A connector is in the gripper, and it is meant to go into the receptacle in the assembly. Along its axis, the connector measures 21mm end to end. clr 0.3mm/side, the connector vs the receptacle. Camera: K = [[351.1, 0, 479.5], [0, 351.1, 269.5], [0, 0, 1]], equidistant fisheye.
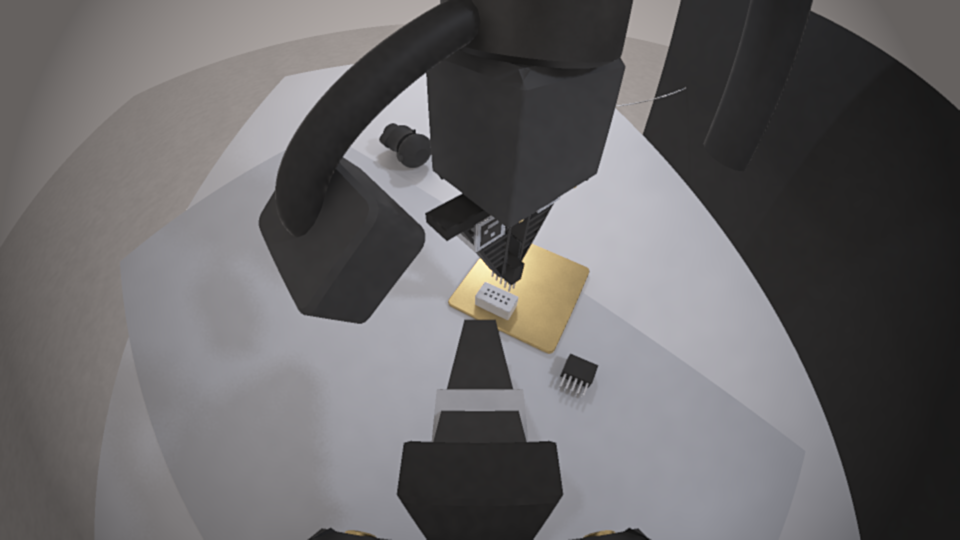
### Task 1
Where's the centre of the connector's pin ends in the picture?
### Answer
(502, 282)
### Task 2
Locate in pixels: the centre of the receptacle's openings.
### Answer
(497, 296)
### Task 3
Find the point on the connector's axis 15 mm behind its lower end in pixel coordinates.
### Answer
(506, 264)
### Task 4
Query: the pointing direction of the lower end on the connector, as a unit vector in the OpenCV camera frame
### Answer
[-0.07, 0.68, 0.73]
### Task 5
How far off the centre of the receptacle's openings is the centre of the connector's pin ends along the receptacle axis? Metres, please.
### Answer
0.0162 m
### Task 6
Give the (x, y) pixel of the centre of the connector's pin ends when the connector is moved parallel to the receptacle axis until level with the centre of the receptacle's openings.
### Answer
(500, 298)
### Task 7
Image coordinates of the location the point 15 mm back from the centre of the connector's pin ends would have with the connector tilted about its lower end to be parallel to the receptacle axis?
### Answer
(505, 265)
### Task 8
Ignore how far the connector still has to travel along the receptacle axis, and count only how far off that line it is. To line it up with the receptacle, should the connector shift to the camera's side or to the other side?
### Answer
the other side
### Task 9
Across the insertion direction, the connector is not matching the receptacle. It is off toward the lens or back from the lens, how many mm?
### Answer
Toward the lens, 1.2 mm.
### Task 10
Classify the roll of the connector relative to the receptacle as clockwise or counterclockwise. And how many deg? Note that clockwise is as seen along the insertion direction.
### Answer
20° clockwise
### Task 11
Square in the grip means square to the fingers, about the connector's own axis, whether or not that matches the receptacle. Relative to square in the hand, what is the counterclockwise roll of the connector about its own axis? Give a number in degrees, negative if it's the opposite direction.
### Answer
0
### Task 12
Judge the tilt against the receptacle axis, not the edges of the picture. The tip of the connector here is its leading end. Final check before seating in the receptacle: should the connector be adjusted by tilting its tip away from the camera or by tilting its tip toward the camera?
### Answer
It should be adjusted by tilting its tip 3° away from the camera.
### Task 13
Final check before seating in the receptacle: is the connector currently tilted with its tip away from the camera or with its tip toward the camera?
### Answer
It is tilted with its tip 3° toward the camera.
